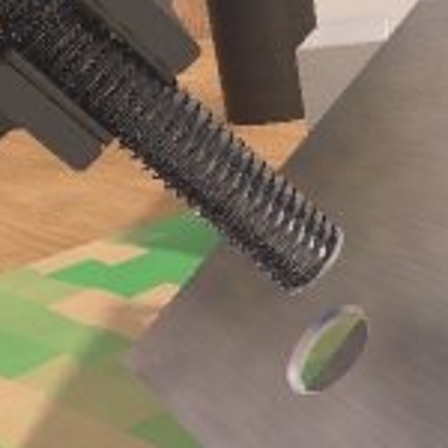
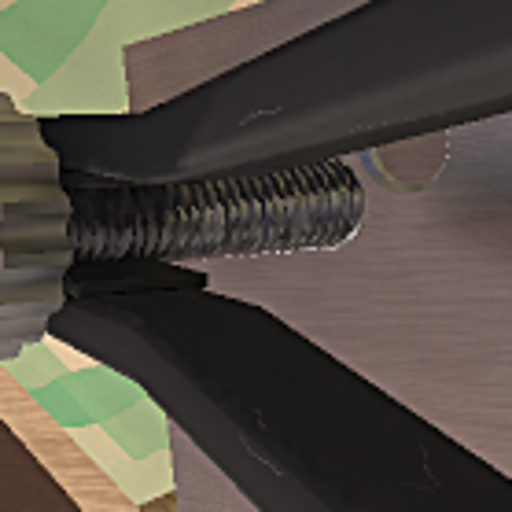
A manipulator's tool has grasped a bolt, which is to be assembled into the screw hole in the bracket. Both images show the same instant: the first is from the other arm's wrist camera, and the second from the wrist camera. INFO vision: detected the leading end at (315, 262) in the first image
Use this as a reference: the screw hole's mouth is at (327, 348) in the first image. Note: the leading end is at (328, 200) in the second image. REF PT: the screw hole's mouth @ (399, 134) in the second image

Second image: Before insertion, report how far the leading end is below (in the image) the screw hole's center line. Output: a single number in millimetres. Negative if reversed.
8

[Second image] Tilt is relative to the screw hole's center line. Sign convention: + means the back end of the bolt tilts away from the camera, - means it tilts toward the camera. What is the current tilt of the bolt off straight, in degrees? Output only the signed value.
-9

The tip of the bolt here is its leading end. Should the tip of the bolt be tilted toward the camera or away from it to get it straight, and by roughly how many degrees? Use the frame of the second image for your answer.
Toward the camera, 9°
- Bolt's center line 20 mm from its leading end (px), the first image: (209, 168)
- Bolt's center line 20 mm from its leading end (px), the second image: (211, 207)
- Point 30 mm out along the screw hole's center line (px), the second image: (202, 140)
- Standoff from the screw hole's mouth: 11 mm
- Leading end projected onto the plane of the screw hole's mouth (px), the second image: (401, 197)
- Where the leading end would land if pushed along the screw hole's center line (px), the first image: (365, 307)

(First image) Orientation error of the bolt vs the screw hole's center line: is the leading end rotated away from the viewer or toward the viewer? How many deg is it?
9 degrees toward

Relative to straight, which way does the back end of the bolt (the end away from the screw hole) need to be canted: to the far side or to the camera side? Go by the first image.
Camera side
